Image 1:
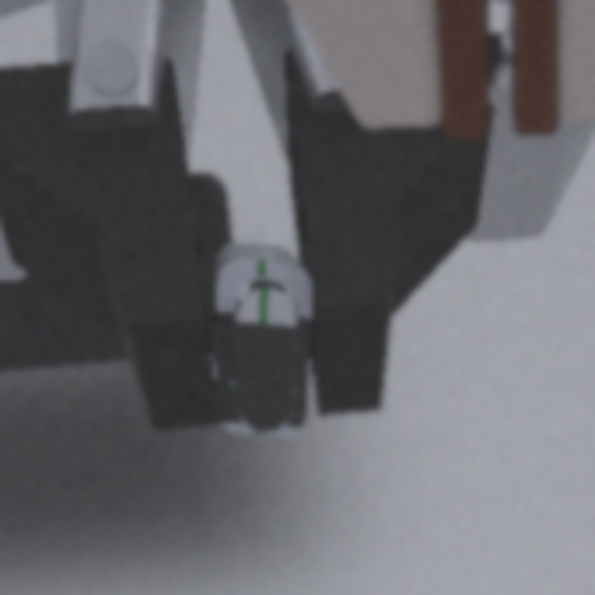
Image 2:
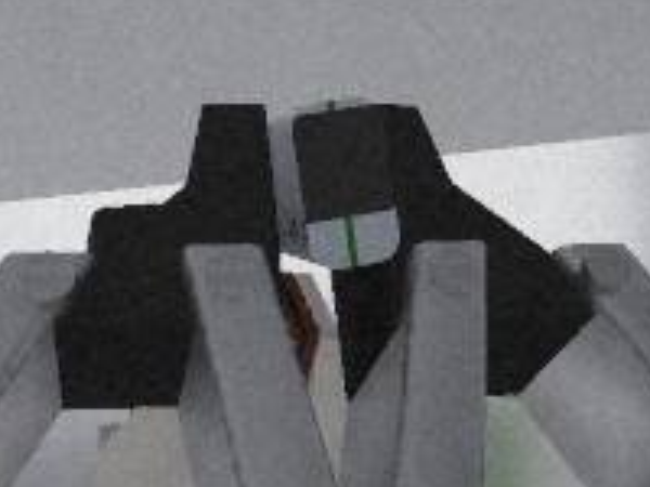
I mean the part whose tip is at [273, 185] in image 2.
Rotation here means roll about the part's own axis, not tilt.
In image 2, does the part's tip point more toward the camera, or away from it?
Away

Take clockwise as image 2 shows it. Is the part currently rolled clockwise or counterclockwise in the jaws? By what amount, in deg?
9 degrees counterclockwise

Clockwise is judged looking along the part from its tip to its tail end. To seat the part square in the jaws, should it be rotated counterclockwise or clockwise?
Counterclockwise

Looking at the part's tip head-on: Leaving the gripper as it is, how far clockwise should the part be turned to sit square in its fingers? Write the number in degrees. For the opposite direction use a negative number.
-9

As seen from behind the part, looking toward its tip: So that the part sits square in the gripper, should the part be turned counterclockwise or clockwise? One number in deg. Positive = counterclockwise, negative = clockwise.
-9
